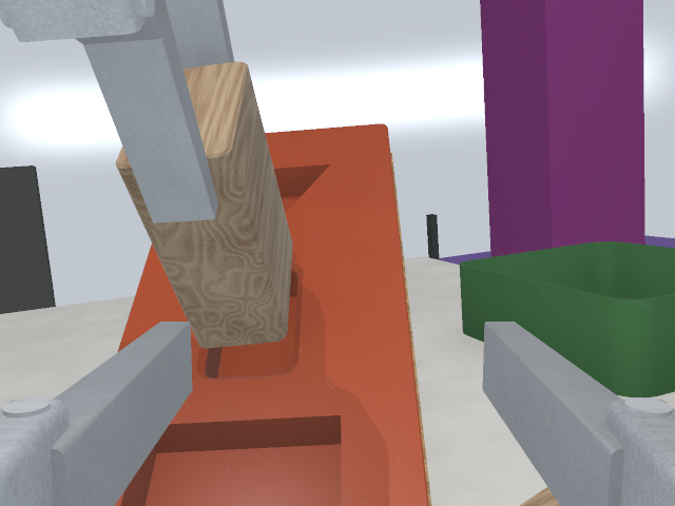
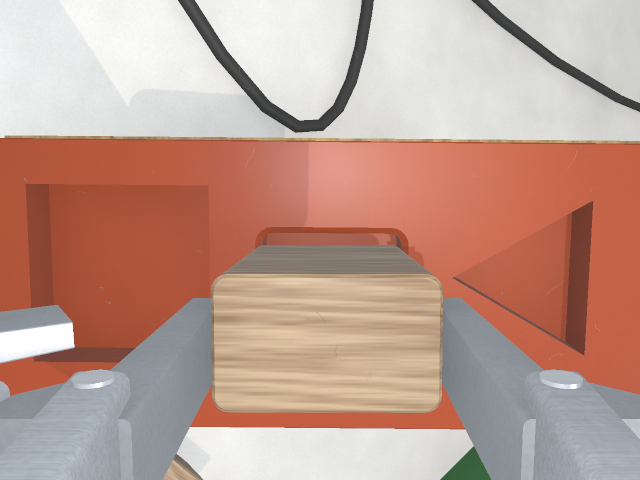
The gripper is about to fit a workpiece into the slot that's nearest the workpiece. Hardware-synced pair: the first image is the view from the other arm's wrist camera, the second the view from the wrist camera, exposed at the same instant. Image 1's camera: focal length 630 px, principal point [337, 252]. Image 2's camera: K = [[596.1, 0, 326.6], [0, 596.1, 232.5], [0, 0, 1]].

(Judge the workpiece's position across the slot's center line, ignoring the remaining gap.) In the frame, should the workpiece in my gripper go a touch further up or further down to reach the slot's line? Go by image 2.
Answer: up
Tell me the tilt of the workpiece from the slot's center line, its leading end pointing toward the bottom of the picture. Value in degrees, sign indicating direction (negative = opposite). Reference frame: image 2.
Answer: +2
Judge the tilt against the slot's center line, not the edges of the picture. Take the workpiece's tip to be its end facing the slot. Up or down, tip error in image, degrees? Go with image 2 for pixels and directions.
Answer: Down 2°
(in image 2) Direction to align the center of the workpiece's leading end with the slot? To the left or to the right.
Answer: Right
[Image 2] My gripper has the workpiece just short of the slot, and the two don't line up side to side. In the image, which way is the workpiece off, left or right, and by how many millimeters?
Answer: Left, 1 mm
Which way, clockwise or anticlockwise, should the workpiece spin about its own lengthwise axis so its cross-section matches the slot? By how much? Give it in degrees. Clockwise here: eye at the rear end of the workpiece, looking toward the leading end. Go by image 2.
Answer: Clockwise, 1°
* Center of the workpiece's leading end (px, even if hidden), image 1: [248, 290]
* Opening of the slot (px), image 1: [253, 316]
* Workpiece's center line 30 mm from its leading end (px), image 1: [222, 214]
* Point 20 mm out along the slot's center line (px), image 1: [240, 271]
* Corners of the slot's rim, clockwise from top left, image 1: [220, 270], [297, 265], [291, 369], [201, 374]
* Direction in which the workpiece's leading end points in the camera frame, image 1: [0.13, 0.72, 0.68]
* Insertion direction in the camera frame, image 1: [0.09, 0.72, 0.68]
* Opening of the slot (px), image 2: [331, 276]
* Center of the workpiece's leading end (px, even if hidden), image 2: [327, 289]
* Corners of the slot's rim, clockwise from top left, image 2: [261, 233], [402, 234], [400, 319], [261, 318]
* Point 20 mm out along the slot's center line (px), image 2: [331, 290]
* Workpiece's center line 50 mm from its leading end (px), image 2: [327, 328]
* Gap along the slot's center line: 1.3 cm
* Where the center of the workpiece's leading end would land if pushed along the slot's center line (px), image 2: [327, 280]
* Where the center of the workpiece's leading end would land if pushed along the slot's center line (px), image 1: [256, 318]
